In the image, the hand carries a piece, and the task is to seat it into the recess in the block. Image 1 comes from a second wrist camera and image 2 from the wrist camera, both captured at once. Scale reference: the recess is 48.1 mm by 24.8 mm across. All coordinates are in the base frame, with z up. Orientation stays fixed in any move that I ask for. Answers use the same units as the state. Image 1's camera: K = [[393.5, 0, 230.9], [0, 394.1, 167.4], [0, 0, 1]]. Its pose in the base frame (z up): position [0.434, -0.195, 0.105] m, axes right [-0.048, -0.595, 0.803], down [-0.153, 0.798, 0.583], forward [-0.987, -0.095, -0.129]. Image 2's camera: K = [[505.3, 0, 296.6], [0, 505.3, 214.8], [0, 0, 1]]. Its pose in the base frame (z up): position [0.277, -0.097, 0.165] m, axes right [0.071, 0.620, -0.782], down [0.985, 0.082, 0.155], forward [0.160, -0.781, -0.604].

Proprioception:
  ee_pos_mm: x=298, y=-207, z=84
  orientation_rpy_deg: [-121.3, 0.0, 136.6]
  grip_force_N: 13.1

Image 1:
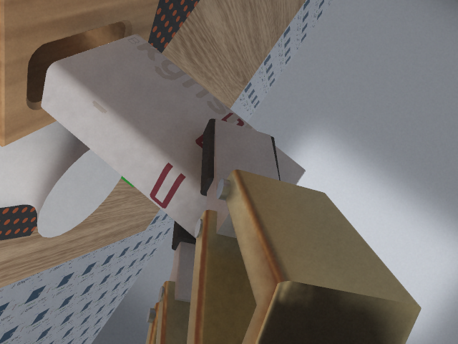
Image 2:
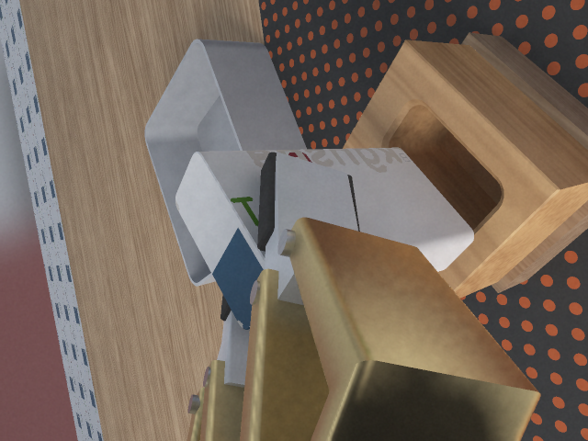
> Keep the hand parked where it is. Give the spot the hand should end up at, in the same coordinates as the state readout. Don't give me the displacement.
x=298, y=-207, z=84

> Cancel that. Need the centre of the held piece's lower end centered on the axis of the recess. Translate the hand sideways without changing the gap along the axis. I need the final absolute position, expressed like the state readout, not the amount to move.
x=286, y=-208, z=84
